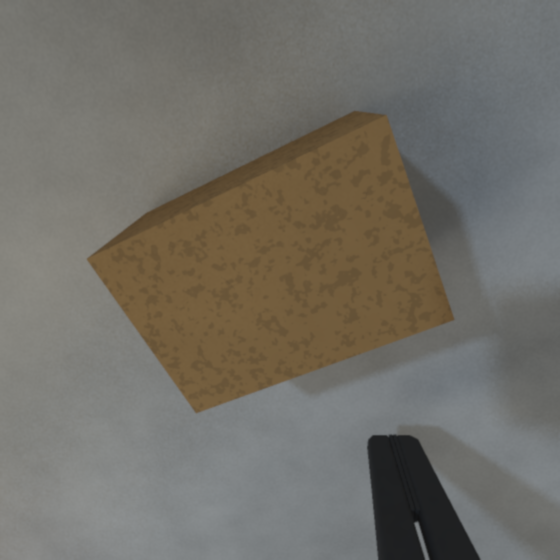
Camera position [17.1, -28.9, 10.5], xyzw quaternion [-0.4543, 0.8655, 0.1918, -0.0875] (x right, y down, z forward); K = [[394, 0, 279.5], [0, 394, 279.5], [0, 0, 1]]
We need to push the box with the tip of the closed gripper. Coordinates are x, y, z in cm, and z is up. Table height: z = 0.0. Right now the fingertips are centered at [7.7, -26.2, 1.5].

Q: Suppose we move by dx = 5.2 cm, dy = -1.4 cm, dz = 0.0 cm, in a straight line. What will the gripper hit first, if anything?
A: The box
